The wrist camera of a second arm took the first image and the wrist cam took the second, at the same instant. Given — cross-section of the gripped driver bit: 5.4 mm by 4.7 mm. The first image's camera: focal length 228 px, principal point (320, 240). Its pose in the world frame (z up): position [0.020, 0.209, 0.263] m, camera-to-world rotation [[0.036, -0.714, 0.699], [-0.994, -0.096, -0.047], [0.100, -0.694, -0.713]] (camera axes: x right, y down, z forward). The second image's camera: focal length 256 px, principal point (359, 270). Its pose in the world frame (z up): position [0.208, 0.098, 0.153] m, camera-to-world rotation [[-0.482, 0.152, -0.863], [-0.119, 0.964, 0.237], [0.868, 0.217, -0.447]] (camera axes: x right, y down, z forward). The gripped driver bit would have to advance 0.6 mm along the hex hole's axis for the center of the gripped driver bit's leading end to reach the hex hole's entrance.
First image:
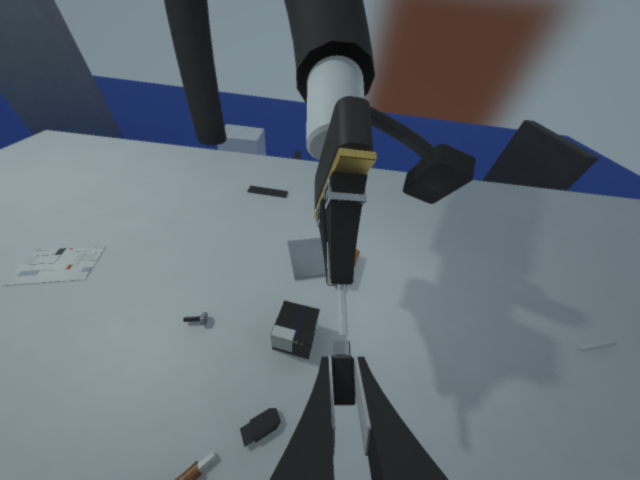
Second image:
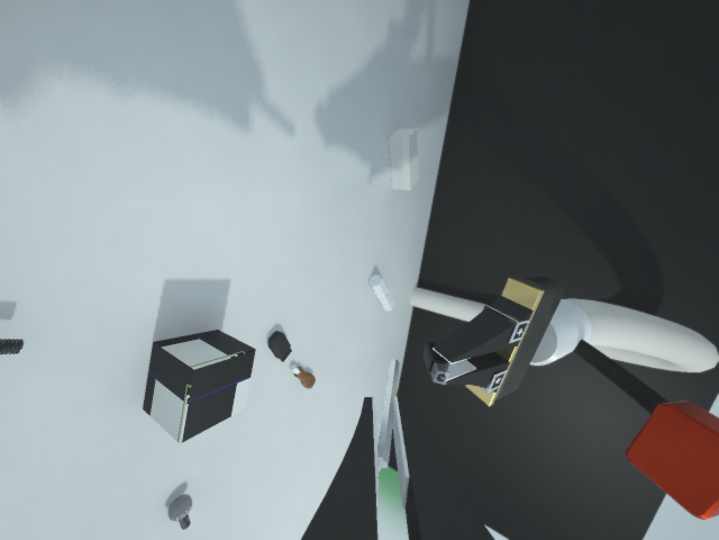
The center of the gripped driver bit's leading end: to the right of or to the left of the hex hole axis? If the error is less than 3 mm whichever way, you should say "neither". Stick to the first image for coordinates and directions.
neither
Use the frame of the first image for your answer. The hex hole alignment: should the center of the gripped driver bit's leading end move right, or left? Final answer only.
Left
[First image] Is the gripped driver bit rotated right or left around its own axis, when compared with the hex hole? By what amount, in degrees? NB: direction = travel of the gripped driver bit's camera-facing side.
Hard to tell from this view: probably between 4.0° left and 24.0° right. I'd look again from closer, or from another side.
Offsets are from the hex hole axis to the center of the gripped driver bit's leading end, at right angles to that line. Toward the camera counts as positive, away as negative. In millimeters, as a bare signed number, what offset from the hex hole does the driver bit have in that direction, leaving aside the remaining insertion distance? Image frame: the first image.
-28.5
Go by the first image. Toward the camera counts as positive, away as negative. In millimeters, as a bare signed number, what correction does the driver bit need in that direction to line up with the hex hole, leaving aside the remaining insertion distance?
28.5
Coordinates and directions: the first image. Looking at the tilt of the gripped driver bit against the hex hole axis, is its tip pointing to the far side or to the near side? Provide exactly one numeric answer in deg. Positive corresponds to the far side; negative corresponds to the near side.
-7.7
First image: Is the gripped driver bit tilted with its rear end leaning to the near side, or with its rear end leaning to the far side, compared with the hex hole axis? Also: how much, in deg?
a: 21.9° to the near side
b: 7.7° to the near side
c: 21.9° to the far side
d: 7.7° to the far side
d
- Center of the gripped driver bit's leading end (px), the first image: (343, 335)
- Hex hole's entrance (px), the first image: (341, 340)
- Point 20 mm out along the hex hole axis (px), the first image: (340, 301)
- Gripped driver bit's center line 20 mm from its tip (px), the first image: (342, 304)
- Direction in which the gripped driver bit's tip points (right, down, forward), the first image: [0.00, 0.89, -0.45]
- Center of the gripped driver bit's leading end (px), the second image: (395, 362)
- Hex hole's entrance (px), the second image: (441, 377)
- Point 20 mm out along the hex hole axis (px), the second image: (450, 405)
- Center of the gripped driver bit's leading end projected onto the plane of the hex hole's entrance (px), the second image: (394, 361)
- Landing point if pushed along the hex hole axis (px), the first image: (343, 336)
